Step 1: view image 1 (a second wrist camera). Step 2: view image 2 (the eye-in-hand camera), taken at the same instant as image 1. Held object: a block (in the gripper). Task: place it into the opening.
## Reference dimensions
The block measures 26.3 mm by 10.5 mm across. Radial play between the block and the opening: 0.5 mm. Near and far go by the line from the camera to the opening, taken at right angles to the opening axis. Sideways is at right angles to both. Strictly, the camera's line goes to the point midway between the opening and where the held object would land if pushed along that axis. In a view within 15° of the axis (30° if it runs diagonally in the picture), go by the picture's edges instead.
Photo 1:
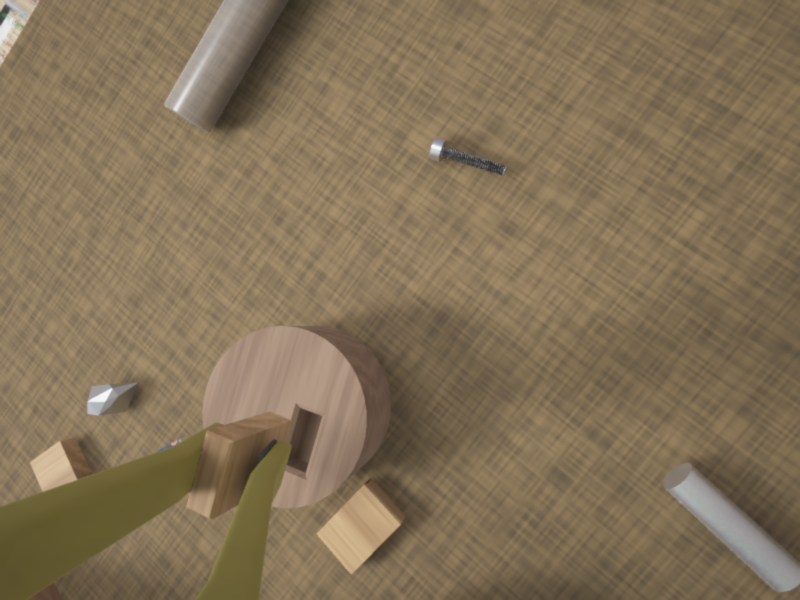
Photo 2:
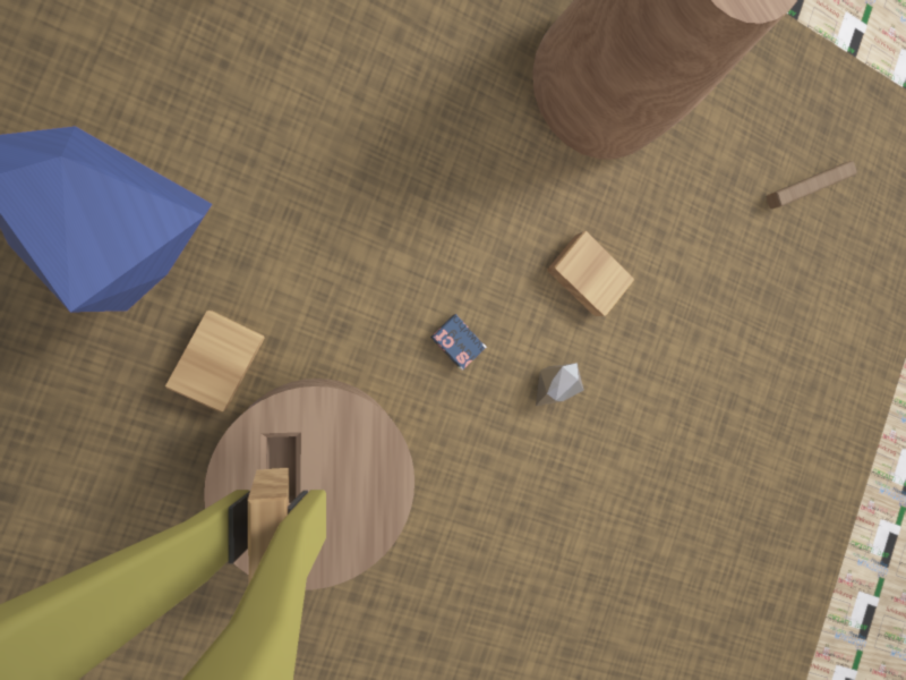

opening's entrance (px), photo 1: (301, 441)
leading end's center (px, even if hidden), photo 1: (273, 447)
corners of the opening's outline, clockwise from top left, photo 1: (298, 408), (320, 416), (303, 474), (281, 465)
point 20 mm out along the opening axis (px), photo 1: (280, 452)
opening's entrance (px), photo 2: (280, 471)
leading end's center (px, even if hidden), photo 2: (272, 505)
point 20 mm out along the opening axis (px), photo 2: (276, 484)
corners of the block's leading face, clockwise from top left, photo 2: (259, 471), (286, 469), (286, 539), (259, 542)
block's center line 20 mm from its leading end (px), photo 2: (270, 524)
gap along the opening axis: 29.3 mm
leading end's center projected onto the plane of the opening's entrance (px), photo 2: (279, 483)
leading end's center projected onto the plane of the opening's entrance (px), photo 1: (304, 431)
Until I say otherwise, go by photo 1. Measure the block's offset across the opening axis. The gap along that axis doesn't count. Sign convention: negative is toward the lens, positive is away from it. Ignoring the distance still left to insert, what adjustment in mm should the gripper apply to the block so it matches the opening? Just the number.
3.7
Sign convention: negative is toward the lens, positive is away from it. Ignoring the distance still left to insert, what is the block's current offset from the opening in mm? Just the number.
-3.7
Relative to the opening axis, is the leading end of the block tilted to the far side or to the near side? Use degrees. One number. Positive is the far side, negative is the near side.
-3
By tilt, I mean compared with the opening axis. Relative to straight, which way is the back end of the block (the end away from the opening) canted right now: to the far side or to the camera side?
Far side
